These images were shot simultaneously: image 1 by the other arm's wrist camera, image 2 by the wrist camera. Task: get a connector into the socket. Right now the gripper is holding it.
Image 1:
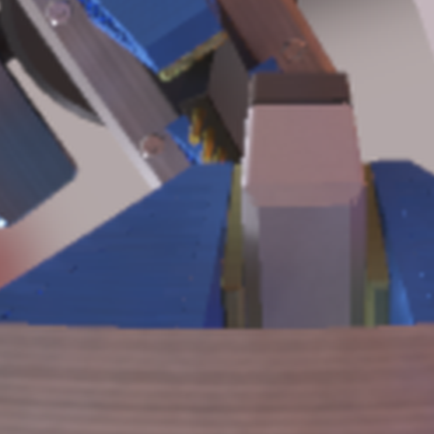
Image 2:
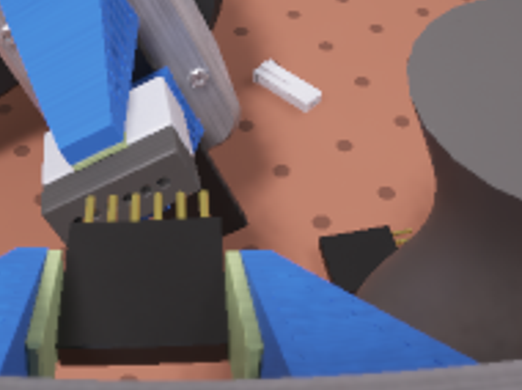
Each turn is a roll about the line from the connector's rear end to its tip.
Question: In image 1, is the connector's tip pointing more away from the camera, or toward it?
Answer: toward
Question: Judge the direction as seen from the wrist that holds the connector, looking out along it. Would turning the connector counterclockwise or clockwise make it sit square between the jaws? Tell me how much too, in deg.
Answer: clockwise, 5°
